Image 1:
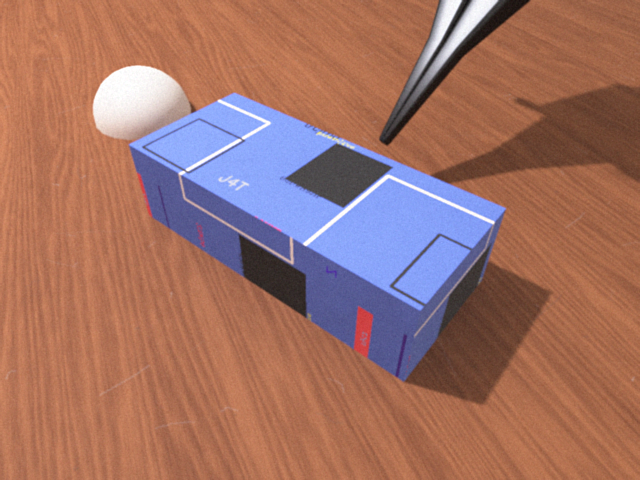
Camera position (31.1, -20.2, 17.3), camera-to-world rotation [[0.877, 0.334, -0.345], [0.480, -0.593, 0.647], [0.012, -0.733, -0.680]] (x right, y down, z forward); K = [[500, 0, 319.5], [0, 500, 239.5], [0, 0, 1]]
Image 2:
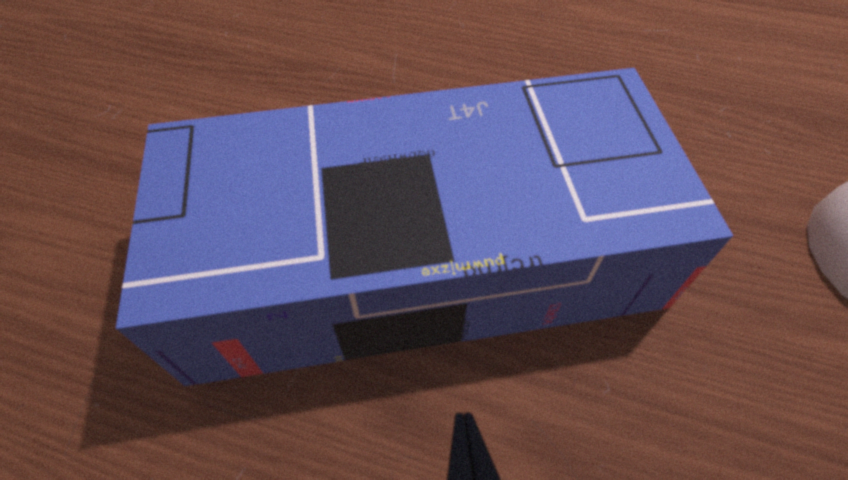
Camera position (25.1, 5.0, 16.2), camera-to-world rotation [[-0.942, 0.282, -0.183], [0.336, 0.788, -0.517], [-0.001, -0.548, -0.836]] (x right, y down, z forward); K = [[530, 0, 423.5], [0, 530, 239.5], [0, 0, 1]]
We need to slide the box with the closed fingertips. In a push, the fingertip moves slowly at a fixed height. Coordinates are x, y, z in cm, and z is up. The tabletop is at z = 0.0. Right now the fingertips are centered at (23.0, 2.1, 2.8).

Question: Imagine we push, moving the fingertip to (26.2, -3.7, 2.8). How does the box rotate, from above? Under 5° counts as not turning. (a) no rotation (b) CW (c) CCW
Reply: b
